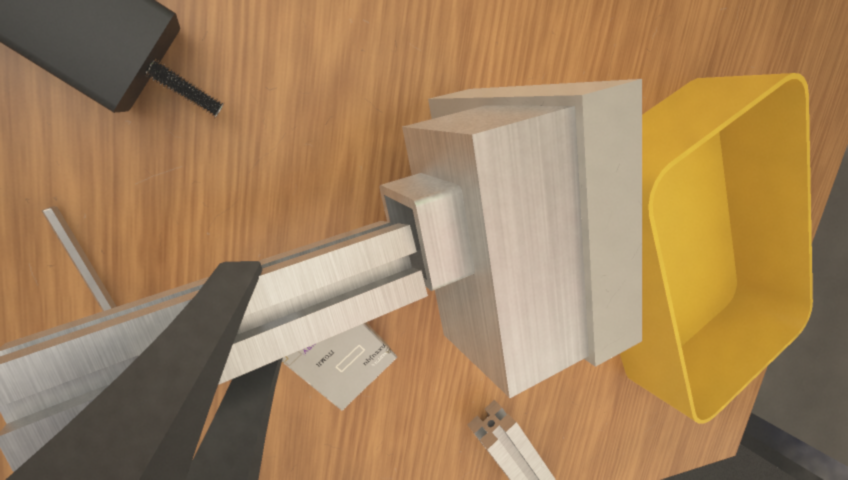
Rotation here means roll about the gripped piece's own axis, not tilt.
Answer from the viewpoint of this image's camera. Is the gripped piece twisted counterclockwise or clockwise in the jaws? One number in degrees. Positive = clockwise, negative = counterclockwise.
-25
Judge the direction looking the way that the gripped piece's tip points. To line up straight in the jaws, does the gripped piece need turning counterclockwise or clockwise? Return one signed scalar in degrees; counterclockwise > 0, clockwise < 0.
-25
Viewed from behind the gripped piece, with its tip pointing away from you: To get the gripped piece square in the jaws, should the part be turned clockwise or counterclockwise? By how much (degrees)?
25° clockwise
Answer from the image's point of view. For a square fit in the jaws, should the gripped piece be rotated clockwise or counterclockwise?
Clockwise
